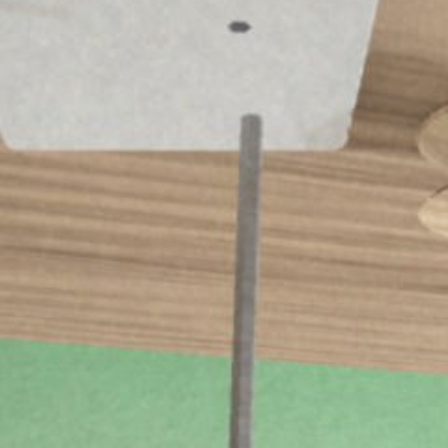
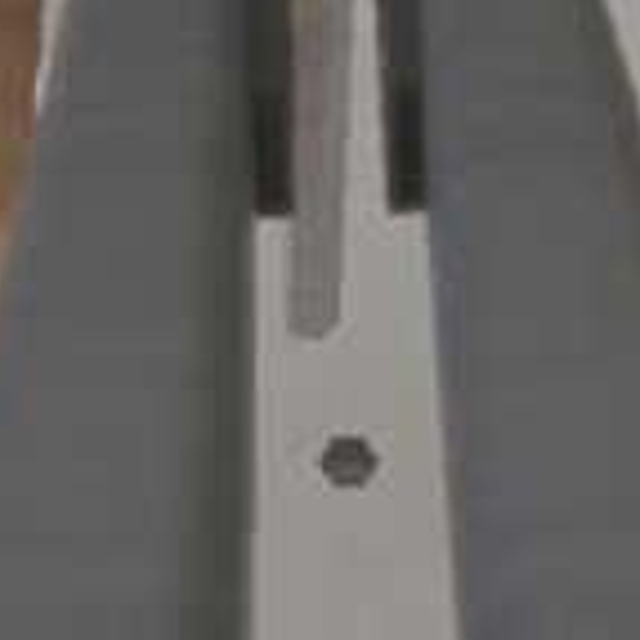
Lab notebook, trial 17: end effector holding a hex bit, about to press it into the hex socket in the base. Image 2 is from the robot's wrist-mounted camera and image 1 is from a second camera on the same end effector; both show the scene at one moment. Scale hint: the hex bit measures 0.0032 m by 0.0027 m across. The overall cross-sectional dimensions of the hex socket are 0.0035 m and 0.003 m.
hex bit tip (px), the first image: [252, 117]
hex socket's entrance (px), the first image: [239, 27]
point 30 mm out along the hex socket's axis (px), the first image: [239, 244]
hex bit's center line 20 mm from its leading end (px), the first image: [247, 259]
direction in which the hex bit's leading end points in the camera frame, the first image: [0.03, -0.98, 0.20]
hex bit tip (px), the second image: [310, 317]
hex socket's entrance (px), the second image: [348, 461]
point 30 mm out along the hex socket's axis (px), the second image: [340, 217]
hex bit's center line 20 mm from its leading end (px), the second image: [315, 149]
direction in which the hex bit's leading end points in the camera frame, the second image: [-0.02, 0.53, 0.85]
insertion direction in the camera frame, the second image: [0.02, 0.55, 0.84]
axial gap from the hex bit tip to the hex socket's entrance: 11 mm
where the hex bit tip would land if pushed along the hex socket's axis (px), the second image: [315, 401]
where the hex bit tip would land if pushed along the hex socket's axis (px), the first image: [251, 40]

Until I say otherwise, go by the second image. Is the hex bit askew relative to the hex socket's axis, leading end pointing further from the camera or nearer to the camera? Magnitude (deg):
2° further

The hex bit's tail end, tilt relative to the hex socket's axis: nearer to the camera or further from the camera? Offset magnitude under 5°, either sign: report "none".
none

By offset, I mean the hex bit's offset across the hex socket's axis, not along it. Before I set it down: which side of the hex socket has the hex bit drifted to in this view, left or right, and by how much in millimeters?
Left, 2 millimeters

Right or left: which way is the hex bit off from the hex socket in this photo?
It's off to the left.

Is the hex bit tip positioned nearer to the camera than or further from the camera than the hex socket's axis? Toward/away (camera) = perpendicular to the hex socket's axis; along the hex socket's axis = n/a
further

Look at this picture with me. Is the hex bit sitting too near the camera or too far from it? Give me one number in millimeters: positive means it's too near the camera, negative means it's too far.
-4 mm

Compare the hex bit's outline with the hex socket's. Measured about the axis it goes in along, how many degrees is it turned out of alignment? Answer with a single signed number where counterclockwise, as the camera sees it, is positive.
-17 degrees

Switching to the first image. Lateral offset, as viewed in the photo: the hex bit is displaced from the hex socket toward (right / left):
Right

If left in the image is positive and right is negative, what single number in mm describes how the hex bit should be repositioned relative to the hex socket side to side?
+2 mm
